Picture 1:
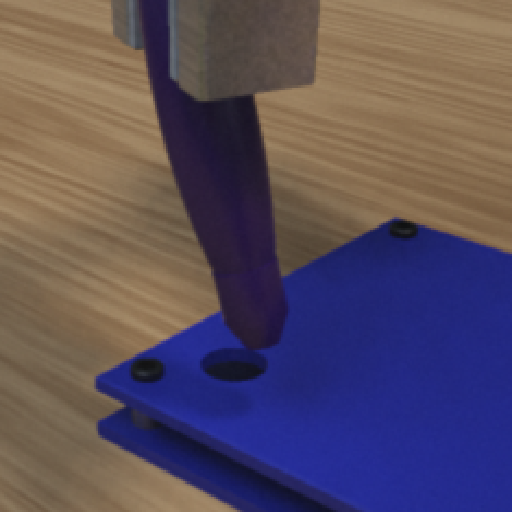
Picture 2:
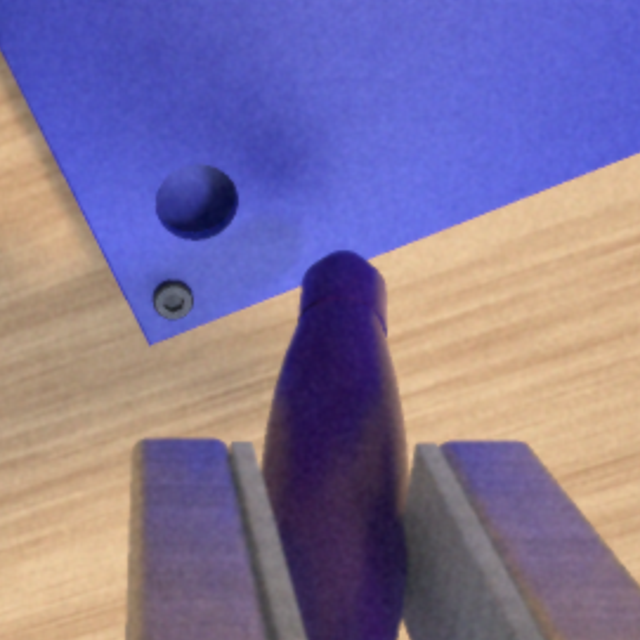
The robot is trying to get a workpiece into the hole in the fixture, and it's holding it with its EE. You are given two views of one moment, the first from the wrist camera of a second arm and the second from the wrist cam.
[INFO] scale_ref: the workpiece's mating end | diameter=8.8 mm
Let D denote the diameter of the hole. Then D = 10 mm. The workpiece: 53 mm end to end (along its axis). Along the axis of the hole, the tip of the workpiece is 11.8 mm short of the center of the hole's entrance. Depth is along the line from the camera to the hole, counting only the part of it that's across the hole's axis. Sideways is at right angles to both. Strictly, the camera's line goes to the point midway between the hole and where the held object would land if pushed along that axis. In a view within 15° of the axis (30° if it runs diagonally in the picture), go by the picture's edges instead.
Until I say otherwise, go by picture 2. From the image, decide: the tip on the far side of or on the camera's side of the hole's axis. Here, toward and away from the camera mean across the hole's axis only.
far side

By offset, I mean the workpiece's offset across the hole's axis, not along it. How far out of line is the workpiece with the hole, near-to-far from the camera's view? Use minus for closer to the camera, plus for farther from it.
+8.6 mm

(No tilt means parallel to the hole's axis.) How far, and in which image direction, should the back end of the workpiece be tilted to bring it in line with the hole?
17° to the right

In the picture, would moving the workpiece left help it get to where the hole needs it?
Yes

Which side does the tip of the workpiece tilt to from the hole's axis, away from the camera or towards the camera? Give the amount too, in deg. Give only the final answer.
2 deg towards
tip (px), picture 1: (263, 343)
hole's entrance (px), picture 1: (234, 364)
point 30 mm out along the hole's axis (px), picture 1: (236, 170)
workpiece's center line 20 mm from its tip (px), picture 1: (227, 197)
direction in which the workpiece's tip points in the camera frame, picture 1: [0.26, 0.90, 0.36]
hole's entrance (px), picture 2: (196, 202)
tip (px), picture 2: (344, 268)
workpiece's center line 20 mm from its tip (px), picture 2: (338, 391)
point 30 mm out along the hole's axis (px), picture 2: (234, 333)
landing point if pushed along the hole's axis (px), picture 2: (319, 222)
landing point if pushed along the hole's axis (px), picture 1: (261, 418)

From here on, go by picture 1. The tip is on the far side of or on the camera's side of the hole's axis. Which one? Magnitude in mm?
14.6 mm to the camera's side

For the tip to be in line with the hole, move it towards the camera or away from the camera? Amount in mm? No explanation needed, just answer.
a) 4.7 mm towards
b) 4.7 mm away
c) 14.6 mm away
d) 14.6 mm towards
c
